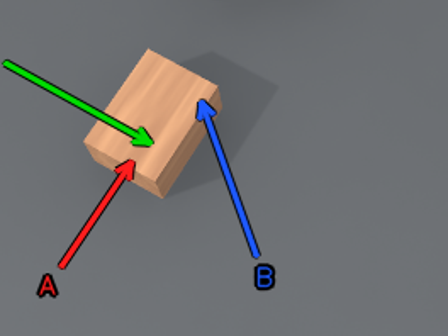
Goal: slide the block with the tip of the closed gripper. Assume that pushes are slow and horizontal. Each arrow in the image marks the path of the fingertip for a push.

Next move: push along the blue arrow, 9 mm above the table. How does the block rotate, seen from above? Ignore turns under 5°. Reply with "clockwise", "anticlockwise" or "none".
anticlockwise

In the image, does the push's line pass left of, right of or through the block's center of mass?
Right of it
